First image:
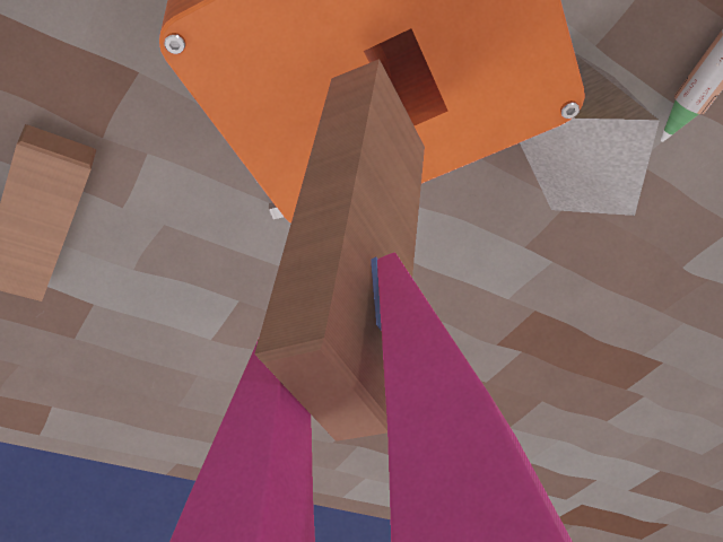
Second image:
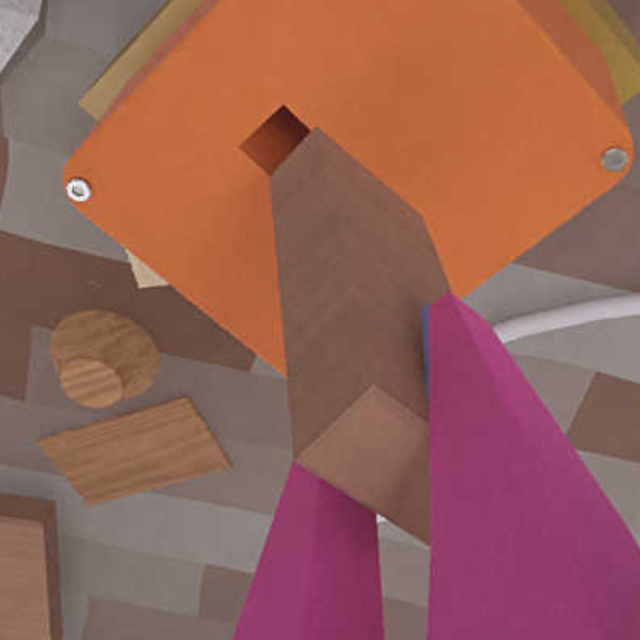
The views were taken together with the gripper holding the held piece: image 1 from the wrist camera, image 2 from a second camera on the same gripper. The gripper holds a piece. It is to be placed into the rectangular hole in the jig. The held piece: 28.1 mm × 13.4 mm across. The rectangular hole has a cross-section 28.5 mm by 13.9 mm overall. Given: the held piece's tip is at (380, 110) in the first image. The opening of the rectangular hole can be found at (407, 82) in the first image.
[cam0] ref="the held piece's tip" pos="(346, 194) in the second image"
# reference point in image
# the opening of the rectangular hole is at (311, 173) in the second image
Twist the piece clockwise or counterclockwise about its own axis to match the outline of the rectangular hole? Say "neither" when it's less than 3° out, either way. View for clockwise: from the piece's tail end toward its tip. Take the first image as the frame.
neither
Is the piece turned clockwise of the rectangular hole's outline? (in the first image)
No.
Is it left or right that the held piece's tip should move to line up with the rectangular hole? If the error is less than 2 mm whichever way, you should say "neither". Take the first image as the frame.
right
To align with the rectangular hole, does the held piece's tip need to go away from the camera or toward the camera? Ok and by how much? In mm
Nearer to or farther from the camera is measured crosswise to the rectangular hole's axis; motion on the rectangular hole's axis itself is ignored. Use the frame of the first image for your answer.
2 mm away
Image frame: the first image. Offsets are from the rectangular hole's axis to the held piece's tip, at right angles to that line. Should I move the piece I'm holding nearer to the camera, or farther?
I should move it farther.
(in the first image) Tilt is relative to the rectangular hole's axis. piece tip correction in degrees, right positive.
-12
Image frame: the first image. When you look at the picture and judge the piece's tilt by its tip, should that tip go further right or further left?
The tip should go further left.
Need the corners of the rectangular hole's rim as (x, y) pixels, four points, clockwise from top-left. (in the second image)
(237, 147), (283, 104), (382, 199), (337, 237)
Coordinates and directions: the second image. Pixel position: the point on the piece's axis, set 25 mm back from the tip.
(361, 250)
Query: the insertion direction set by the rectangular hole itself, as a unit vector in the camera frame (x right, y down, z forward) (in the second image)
[0.03, -0.58, 0.82]
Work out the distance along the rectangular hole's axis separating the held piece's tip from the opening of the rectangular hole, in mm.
14
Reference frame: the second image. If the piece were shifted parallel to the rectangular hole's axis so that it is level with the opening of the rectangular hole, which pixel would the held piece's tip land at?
(353, 163)
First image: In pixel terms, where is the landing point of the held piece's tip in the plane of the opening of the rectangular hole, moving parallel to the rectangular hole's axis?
(374, 82)
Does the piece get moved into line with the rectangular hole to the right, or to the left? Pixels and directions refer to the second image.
left
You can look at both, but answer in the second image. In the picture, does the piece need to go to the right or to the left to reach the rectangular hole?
It needs to go to the left.
